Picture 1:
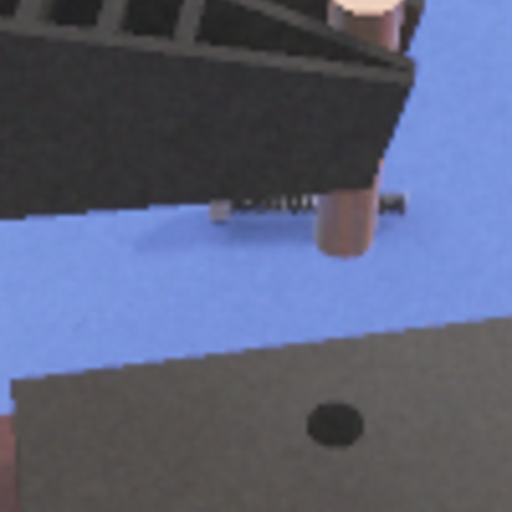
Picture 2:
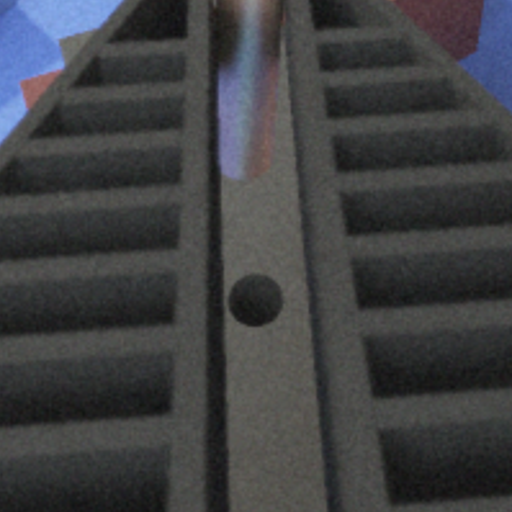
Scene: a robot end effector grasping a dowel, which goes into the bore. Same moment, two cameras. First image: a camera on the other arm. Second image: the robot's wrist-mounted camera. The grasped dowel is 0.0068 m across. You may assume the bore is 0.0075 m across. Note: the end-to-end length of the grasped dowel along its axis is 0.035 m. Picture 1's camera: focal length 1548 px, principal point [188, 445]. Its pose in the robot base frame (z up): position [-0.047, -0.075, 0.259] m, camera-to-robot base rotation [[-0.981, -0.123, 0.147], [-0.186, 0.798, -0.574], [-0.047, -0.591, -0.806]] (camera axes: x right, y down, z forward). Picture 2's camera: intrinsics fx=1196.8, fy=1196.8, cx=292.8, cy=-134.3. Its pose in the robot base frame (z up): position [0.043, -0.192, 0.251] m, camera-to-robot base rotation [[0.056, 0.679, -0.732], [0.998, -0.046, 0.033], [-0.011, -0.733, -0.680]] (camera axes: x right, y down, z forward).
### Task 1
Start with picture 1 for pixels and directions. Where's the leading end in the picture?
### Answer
[343, 235]
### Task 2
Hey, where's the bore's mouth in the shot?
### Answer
[335, 424]
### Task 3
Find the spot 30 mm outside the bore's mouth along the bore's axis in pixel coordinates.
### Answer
[343, 265]
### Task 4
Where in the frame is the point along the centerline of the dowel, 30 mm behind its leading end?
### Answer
[363, 29]
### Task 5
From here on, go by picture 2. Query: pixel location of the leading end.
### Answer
[243, 154]
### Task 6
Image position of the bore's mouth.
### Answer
[255, 300]
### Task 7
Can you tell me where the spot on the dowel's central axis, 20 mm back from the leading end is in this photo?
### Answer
[248, 38]
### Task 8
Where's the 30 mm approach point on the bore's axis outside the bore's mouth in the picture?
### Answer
[247, 175]
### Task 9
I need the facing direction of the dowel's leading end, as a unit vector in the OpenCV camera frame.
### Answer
[-0.05, 0.76, 0.65]
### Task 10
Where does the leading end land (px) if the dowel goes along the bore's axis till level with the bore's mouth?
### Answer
[254, 301]
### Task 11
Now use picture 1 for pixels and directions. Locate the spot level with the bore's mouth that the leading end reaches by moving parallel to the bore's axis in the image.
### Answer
[334, 423]
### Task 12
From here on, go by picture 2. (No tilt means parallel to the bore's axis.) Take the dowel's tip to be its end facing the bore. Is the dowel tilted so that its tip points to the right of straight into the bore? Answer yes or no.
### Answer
no
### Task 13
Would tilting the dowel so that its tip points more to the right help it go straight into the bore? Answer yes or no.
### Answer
yes
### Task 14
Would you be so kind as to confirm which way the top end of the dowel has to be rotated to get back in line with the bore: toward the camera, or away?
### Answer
Toward
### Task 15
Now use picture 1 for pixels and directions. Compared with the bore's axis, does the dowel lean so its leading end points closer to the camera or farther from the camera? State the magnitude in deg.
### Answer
Farther, 4°
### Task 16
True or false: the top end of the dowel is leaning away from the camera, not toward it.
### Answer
False
